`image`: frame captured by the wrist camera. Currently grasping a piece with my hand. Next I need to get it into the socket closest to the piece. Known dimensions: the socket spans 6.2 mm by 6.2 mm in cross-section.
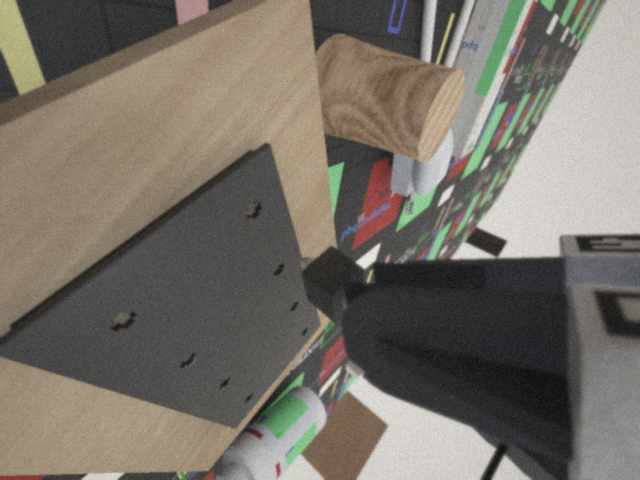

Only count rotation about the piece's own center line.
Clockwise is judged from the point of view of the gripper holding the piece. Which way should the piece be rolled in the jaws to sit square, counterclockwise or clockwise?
clockwise
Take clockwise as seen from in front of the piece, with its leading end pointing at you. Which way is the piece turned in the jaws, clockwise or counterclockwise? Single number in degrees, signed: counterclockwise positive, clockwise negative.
-30
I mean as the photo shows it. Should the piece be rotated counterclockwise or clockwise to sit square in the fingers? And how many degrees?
30° clockwise
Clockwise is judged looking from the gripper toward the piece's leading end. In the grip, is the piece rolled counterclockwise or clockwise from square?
counterclockwise
